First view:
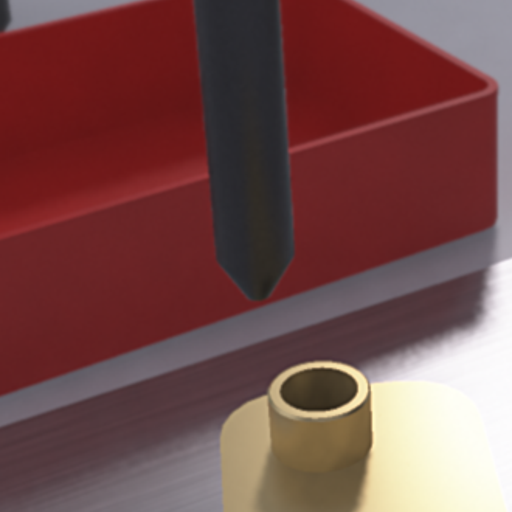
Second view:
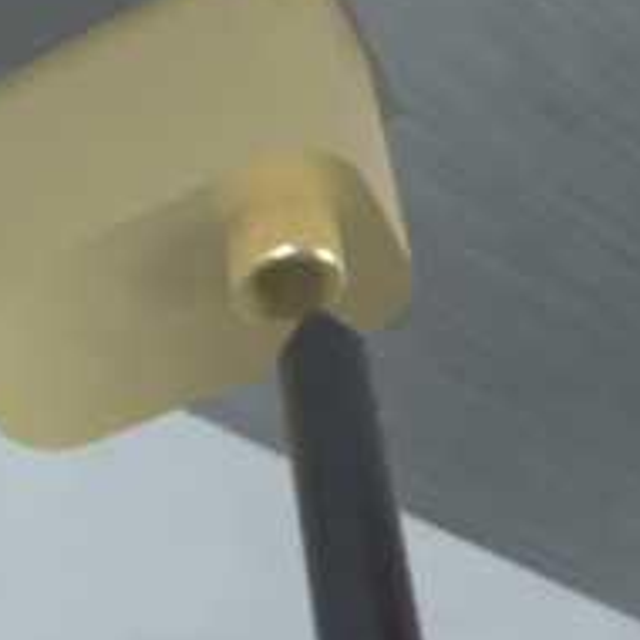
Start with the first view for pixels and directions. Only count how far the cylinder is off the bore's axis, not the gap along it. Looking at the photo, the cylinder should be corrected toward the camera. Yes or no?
Yes

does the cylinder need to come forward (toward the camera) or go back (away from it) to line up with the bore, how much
forward, 5 mm

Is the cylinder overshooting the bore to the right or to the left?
left

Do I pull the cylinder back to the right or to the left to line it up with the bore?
right

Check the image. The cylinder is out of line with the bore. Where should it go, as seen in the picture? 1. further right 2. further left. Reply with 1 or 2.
1
